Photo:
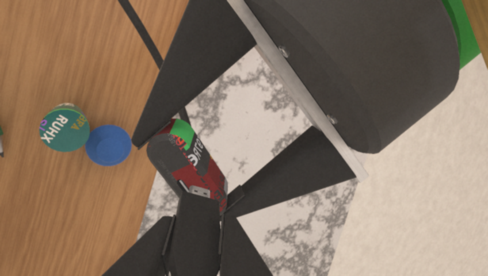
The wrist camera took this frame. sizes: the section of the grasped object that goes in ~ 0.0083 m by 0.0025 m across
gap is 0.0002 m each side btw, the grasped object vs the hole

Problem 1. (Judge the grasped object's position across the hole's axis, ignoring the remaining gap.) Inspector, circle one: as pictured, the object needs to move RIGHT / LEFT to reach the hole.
Left
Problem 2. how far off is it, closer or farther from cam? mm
closer, 4.2 mm
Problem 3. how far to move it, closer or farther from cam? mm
farther, 4.2 mm
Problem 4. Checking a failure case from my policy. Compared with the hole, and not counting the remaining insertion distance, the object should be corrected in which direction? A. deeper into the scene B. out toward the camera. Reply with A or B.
A
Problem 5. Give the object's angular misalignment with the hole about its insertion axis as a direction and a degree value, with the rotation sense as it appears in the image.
anticlockwise 40 deg
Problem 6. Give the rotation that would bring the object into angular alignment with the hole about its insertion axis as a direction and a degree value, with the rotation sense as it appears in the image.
clockwise 40 deg
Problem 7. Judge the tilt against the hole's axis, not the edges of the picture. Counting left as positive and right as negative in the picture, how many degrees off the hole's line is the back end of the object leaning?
-5°
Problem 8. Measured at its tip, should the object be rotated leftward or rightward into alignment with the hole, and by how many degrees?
Rightward, 5°
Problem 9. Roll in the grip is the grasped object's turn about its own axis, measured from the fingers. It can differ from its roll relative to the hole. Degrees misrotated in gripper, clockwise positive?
+23°
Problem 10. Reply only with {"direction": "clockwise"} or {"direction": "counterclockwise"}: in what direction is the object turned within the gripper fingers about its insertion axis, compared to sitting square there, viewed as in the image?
{"direction": "clockwise"}
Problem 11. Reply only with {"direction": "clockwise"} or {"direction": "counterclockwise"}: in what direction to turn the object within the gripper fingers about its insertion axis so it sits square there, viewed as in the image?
{"direction": "counterclockwise"}
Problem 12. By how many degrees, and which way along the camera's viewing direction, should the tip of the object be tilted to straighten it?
2° toward the camera
